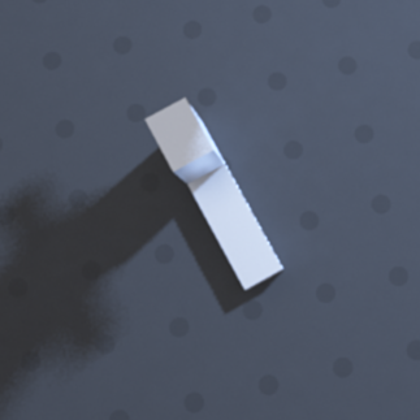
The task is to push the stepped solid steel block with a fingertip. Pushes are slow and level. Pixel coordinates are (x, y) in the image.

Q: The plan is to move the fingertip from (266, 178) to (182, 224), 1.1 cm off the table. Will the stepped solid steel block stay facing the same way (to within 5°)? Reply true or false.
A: false
